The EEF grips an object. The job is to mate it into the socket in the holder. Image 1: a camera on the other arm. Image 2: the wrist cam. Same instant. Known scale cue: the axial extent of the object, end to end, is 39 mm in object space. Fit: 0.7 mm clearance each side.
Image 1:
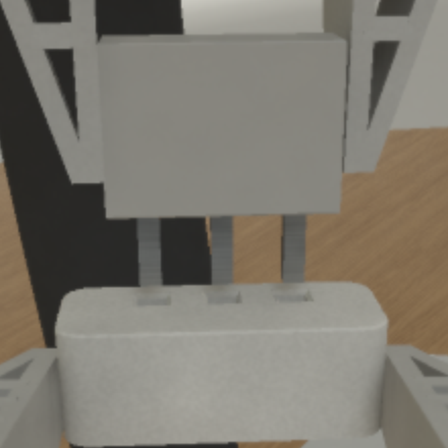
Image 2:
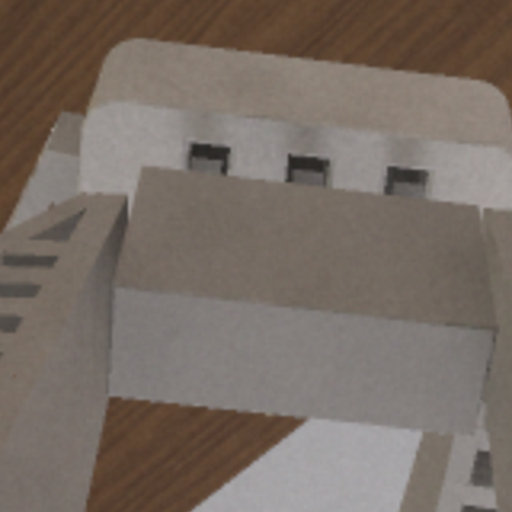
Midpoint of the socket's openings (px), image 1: (222, 297)
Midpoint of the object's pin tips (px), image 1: (221, 281)
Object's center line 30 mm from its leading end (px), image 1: (220, 98)
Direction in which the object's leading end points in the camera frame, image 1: [0.01, 0.91, 0.42]
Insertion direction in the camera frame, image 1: [0.01, 0.91, 0.42]
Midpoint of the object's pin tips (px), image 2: (306, 184)
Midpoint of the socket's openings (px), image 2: (306, 177)
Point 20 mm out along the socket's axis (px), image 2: (303, 258)
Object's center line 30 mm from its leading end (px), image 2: (300, 316)
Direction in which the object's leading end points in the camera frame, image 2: [0.02, -0.53, 0.85]
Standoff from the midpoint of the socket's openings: 0.28 cm
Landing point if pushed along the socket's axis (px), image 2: (306, 174)
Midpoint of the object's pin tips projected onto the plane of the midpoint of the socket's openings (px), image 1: (222, 296)
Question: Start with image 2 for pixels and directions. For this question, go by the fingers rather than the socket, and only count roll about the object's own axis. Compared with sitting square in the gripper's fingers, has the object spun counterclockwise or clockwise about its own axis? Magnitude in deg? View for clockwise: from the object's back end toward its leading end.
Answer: Clockwise, 5°
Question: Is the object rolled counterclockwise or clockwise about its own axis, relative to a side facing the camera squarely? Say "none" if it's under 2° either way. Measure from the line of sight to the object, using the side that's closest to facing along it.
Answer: Clockwise
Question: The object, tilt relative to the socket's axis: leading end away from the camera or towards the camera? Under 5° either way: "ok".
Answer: ok
